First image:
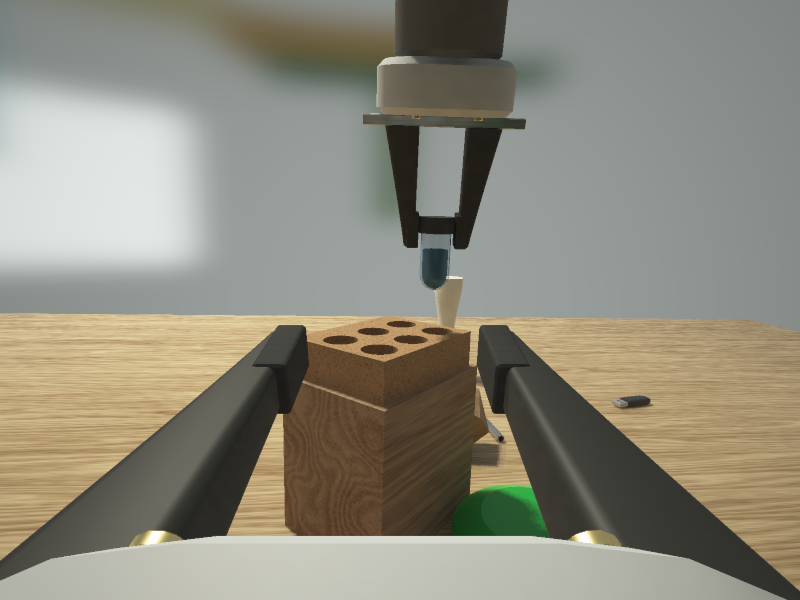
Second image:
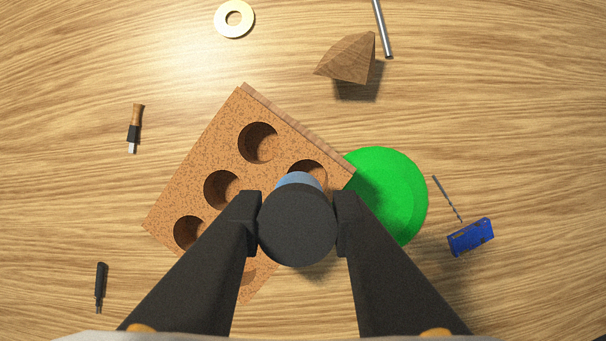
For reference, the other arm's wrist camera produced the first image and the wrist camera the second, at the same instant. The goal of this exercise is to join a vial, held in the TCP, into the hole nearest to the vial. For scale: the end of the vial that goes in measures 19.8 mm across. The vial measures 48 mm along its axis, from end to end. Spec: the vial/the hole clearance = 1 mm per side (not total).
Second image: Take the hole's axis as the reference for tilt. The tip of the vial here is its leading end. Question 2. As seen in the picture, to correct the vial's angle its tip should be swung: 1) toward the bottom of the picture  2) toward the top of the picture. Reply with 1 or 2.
1
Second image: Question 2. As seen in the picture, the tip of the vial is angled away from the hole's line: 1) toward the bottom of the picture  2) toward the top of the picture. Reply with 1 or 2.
2
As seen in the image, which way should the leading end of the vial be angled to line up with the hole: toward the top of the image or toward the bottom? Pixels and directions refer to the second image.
bottom
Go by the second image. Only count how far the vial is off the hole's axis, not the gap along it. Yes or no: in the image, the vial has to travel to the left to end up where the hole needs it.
No
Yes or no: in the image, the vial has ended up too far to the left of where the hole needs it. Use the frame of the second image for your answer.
Yes
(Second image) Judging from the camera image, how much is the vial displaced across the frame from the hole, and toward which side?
4 mm toward the left
